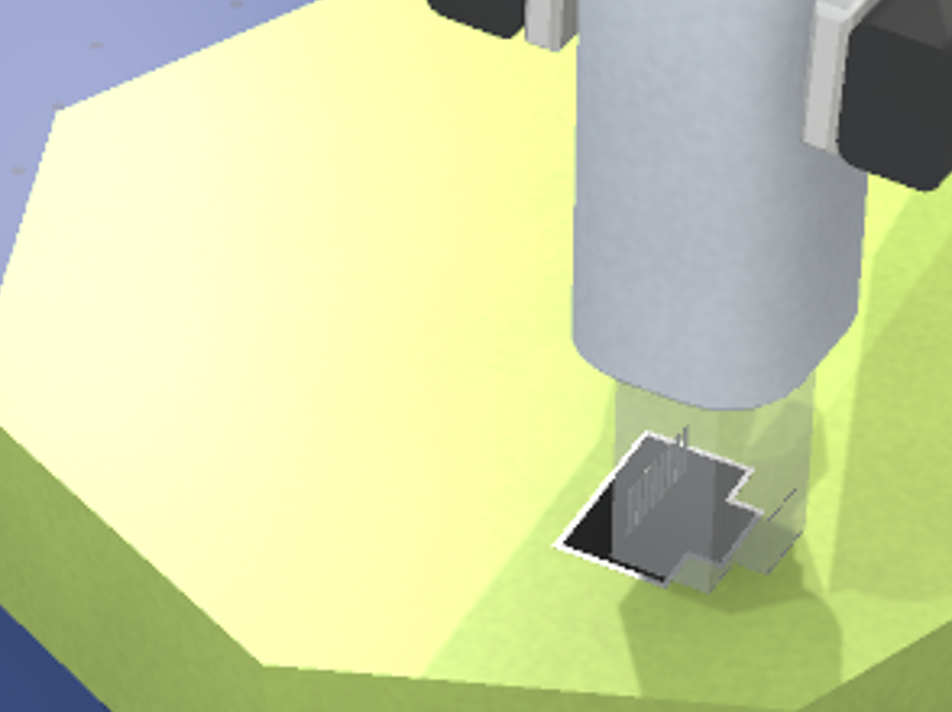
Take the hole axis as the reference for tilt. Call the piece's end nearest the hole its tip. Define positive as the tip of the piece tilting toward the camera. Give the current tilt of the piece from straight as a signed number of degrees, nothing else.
2

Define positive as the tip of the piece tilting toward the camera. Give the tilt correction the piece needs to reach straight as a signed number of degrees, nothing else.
-2

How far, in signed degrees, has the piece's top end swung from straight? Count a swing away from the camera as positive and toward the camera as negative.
+2°

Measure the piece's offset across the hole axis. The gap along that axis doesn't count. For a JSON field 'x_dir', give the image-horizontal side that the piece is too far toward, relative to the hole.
right

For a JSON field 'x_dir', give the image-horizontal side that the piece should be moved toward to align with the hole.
left

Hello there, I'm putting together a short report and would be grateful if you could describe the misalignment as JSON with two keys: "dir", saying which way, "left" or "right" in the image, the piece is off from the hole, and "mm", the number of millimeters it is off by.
{"dir": "right", "mm": 3.1}

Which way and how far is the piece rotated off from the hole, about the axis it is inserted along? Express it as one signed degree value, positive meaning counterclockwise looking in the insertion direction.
-2°

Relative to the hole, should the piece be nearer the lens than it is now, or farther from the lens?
Farther

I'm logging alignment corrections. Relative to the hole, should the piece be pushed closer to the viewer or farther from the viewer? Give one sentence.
It should be pushed farther from the viewer.

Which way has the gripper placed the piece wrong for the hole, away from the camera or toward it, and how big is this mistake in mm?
Toward the camera, 3.0 mm.
